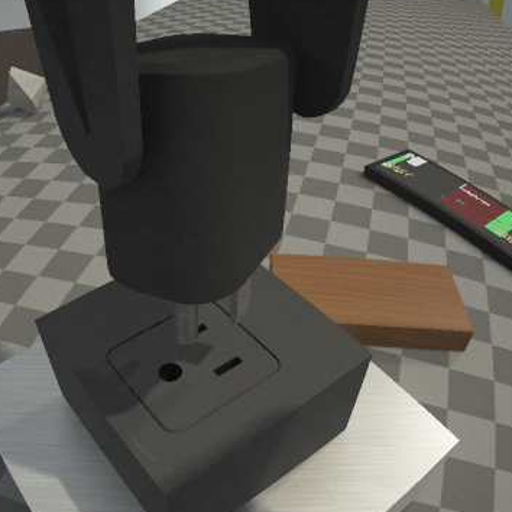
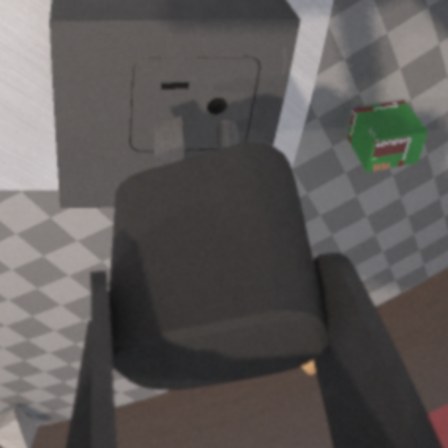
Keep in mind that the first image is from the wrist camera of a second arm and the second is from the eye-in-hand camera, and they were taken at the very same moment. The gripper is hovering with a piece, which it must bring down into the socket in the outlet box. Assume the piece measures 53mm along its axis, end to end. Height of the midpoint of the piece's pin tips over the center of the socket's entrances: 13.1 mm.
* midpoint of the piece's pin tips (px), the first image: (199, 321)
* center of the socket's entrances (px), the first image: (191, 359)
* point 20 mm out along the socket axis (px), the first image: (188, 292)
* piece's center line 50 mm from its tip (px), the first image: (199, 65)
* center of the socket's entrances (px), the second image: (193, 107)
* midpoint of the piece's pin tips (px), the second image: (200, 134)
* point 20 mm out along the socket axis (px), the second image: (209, 162)
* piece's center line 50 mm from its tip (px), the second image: (216, 344)
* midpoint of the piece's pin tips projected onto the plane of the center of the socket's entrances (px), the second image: (191, 99)
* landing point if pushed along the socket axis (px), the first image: (201, 363)
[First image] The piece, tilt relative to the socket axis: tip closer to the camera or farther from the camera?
closer
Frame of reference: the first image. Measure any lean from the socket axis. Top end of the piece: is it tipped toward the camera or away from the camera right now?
away
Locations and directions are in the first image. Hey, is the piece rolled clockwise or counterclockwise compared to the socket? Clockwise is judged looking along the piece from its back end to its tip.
counterclockwise
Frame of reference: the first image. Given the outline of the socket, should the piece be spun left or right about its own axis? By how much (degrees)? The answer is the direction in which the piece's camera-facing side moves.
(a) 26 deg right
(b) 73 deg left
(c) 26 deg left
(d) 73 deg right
c
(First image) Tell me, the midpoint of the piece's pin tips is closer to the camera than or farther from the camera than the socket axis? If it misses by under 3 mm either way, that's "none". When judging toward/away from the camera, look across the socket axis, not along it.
none
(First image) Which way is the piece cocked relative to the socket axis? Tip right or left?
left
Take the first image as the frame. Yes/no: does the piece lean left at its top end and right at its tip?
no
